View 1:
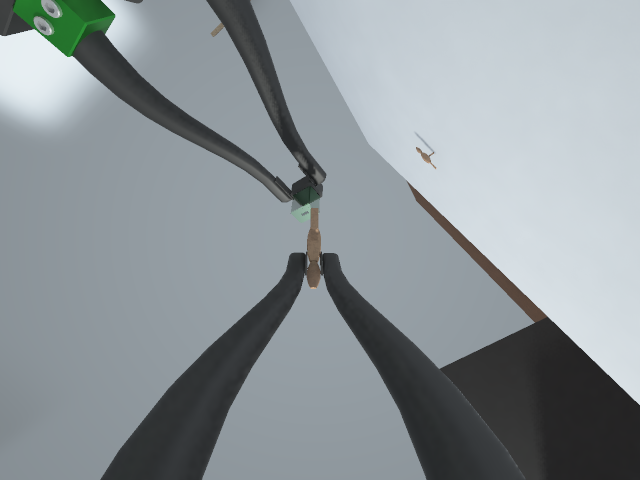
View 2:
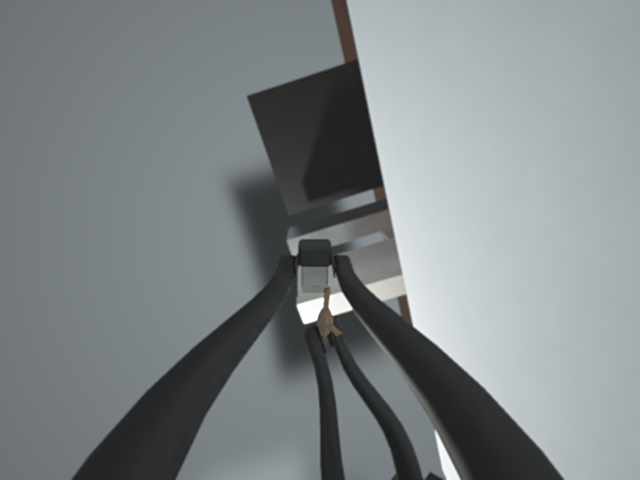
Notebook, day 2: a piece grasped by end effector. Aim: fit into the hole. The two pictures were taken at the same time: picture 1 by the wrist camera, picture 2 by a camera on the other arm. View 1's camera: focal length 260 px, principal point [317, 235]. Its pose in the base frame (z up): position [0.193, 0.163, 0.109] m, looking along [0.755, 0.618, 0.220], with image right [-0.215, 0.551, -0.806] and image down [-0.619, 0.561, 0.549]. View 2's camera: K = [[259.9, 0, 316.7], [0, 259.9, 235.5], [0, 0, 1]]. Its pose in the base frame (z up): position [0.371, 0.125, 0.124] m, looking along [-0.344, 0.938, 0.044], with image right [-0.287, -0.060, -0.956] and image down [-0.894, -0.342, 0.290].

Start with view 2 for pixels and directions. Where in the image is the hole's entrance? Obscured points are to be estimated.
[314, 287]
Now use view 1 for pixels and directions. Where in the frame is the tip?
[314, 208]
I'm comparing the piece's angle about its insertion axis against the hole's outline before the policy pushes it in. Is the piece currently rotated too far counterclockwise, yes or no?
No.
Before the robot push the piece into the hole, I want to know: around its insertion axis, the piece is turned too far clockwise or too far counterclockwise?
Too far clockwise
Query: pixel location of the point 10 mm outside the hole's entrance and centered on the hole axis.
[303, 227]
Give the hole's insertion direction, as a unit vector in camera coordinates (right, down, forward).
[0.03, -0.75, 0.66]
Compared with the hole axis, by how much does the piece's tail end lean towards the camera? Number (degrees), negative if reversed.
-5.8
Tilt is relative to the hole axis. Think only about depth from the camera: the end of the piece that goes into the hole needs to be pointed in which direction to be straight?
Away from the camera
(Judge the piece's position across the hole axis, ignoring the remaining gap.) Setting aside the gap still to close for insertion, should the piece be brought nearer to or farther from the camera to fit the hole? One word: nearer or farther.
farther
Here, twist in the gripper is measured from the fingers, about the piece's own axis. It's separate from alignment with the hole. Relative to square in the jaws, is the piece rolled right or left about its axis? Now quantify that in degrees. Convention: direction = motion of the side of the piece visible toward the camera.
Hard to tell from this view: somewhere between 22.0 deg left and 16.0 deg right. A closer look or another angle would help.
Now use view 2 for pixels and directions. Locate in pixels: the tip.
[327, 288]
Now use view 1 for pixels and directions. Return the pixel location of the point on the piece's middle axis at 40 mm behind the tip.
[313, 280]
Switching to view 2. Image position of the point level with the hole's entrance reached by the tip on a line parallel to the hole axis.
[327, 287]
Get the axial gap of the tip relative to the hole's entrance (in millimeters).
0.2 mm
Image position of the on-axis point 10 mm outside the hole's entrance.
[314, 304]
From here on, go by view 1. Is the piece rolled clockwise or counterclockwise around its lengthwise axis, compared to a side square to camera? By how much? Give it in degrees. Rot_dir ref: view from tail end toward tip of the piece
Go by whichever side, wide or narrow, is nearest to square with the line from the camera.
Hard to tell from this view: probably between 26.0 deg clockwise and 17.0 deg counterclockwise. A closer look or another angle would help.
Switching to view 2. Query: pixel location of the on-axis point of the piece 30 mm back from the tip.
[323, 332]
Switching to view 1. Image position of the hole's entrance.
[304, 213]
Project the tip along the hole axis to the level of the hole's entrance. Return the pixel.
[314, 208]
